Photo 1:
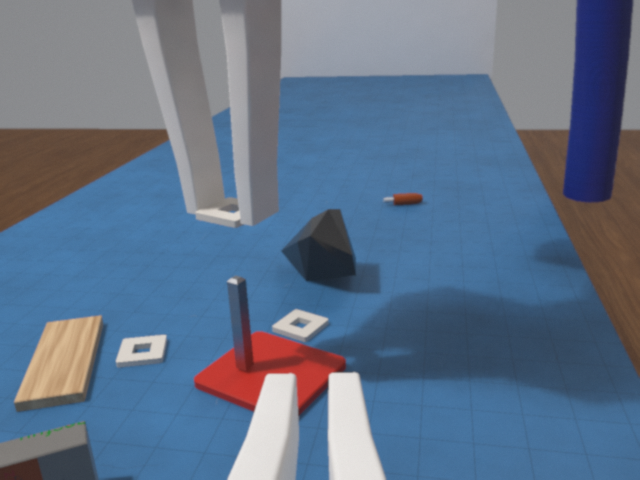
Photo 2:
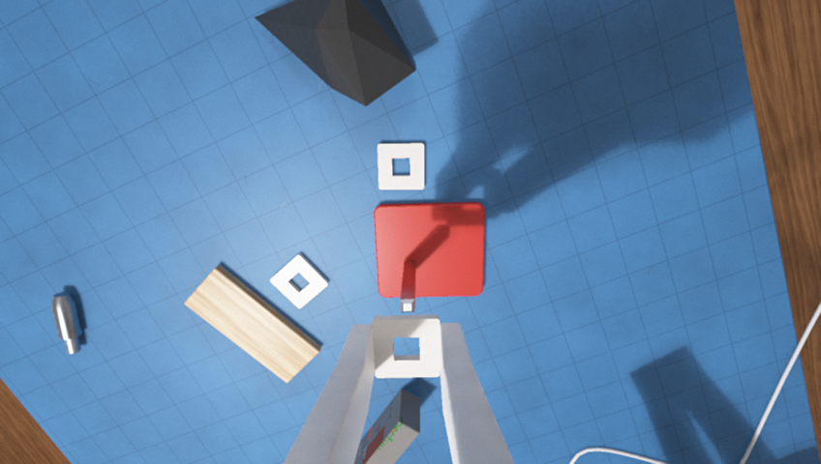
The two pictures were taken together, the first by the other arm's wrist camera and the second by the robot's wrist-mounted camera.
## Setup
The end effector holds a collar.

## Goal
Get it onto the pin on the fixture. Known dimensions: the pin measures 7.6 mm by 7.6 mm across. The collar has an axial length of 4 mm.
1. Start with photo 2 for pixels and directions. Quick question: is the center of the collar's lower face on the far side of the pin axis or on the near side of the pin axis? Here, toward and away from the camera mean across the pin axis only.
Near side

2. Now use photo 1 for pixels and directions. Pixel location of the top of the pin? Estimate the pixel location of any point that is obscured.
[236, 277]

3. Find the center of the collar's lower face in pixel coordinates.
[232, 215]

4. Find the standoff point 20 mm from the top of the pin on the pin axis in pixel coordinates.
[232, 244]

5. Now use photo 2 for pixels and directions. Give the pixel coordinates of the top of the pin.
[407, 307]

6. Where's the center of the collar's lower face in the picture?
[406, 343]

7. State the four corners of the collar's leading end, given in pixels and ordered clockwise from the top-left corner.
[372, 315], [439, 314], [439, 370], [376, 372]

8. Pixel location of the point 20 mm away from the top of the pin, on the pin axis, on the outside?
[406, 327]

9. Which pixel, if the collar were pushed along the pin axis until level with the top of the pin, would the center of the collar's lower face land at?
[409, 305]

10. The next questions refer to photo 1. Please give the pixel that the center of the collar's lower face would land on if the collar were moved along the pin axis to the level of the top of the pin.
[238, 276]
